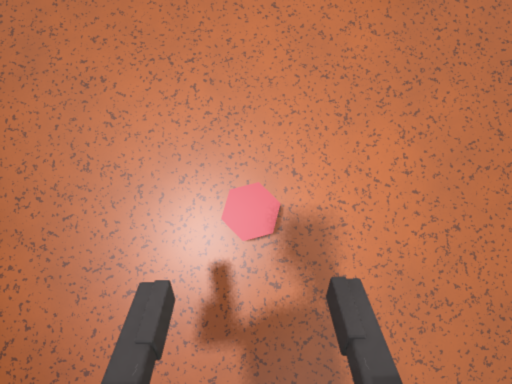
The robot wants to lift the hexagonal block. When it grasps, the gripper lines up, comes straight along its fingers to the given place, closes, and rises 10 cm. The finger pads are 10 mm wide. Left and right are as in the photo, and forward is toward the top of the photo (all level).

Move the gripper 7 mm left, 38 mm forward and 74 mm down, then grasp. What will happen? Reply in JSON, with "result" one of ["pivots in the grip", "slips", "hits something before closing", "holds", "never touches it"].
{"result": "holds"}

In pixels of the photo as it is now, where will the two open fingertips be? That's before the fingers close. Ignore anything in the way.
(196, 212) and (285, 210)

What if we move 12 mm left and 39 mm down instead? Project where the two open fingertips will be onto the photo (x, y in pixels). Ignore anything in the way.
(172, 276) and (285, 274)

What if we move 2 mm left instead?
(167, 289) and (321, 286)

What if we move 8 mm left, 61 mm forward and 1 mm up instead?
(161, 139) and (303, 138)

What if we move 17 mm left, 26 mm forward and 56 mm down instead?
(173, 228) and (273, 227)

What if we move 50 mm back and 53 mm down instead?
(195, 367) and (305, 364)

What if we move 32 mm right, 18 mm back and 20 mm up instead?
(256, 360) and (449, 355)

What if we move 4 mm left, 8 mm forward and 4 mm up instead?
(160, 269) and (319, 266)
